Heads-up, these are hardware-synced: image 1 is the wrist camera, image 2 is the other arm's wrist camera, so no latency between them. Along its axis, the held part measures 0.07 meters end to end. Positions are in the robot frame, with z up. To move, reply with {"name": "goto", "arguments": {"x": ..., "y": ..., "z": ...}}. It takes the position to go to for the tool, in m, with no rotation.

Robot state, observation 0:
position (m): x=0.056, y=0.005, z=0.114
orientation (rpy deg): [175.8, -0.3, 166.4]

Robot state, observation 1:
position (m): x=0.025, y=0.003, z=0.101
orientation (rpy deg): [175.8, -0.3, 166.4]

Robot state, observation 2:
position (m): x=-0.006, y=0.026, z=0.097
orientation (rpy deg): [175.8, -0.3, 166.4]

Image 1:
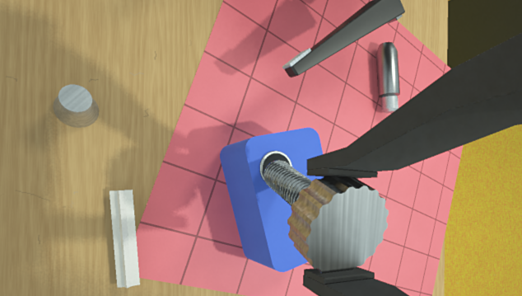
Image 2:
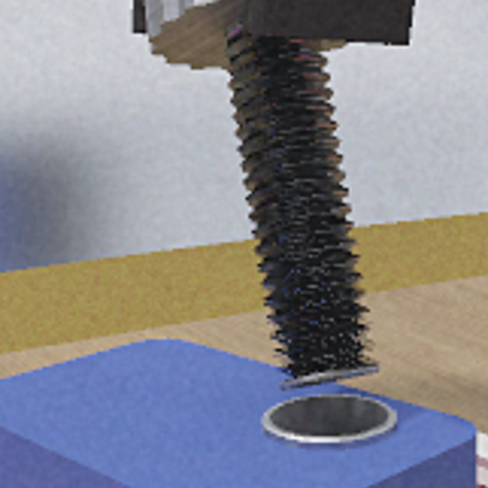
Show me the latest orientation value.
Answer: [175.8, -0.3, 166.4]
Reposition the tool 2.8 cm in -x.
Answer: {"name": "goto", "arguments": {"x": -0.034, "y": 0.026, "z": 0.097}}
